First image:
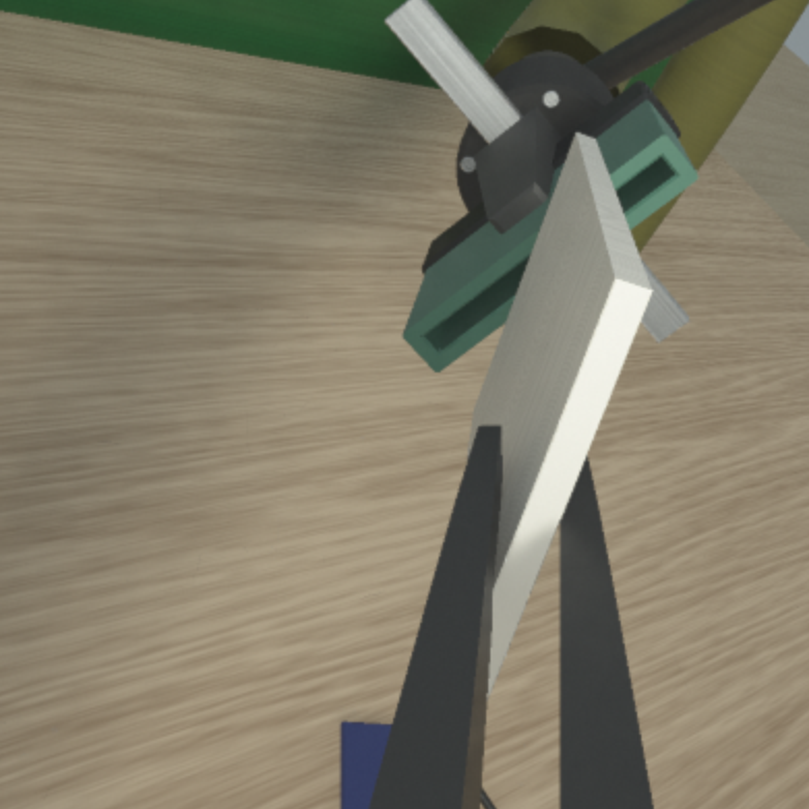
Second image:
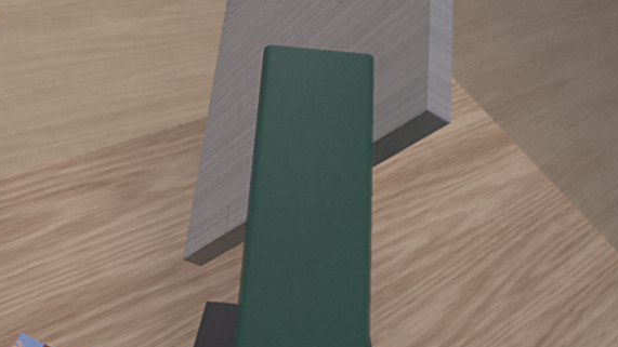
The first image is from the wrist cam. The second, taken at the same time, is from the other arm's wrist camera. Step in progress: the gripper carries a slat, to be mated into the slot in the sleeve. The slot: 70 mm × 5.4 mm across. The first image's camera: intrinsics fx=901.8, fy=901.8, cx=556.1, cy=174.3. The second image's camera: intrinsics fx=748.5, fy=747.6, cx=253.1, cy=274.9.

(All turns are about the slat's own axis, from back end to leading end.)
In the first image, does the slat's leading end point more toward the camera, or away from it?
away
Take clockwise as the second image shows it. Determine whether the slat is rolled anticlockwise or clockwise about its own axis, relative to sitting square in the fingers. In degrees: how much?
anticlockwise, 20°
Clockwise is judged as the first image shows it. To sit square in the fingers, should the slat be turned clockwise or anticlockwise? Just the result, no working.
anticlockwise
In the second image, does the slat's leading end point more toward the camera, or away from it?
toward
